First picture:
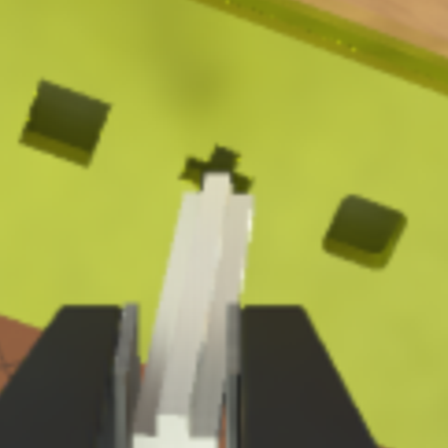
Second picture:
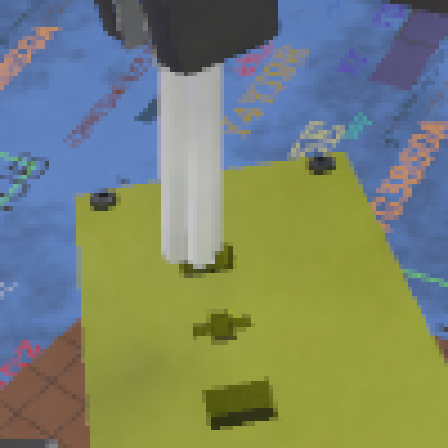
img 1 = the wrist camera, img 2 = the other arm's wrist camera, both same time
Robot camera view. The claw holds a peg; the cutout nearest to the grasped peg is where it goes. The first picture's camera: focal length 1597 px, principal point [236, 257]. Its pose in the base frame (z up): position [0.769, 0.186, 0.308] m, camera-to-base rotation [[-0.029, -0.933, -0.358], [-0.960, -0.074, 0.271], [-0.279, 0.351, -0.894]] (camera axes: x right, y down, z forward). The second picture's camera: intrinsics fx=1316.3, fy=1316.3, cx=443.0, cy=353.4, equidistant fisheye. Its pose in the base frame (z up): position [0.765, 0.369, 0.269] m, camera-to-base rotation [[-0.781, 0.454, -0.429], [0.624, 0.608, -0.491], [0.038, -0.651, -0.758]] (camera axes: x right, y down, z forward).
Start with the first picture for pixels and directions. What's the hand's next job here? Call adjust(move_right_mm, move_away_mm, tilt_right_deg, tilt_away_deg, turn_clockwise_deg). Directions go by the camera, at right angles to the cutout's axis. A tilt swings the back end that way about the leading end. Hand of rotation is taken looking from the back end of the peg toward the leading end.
adjust(-0.7, 2.8, 2, -6, 21)
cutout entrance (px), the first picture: [216, 179]
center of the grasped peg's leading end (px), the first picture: [218, 204]
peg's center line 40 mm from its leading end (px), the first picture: [181, 403]
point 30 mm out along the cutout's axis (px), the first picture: [202, 285]
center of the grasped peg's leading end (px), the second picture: [192, 253]
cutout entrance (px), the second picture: [221, 325]
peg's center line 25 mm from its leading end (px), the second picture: [190, 98]
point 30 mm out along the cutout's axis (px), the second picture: [197, 151]
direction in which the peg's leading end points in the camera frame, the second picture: [-0.08, 0.83, 0.55]
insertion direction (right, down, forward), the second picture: [0.03, 0.82, 0.57]
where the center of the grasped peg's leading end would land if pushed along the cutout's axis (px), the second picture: [203, 328]
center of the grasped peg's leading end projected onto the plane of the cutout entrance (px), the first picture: [223, 160]
